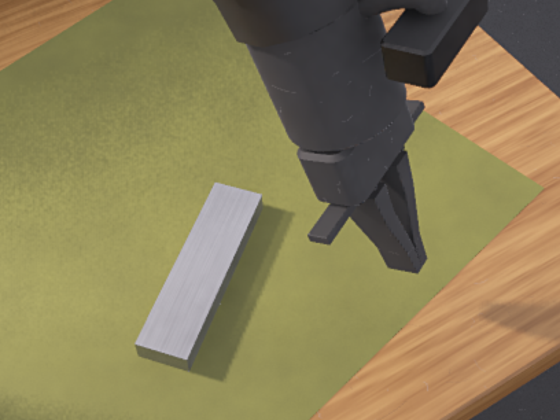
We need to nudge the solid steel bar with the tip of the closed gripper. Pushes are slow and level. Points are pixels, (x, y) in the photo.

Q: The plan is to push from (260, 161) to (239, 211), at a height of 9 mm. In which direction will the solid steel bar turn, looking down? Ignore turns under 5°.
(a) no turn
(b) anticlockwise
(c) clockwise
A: a
